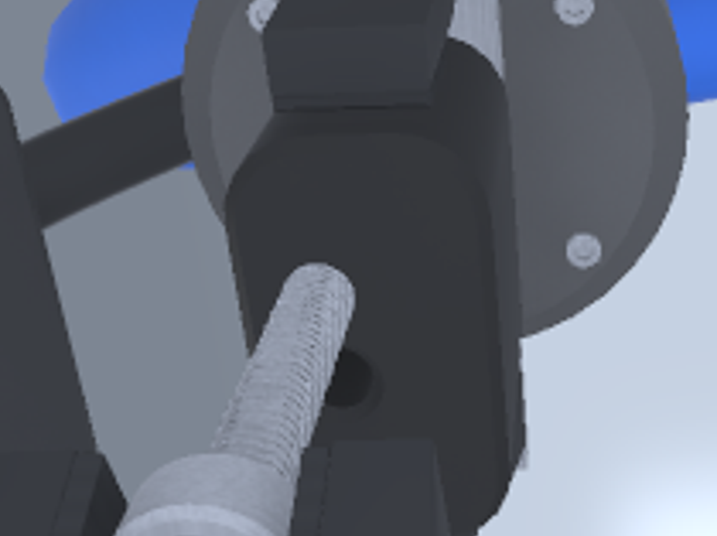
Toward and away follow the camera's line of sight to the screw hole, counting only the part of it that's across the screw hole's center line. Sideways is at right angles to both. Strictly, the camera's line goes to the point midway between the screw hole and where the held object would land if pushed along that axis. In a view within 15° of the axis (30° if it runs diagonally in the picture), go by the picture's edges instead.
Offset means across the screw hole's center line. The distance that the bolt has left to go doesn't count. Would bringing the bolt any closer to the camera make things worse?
Yes
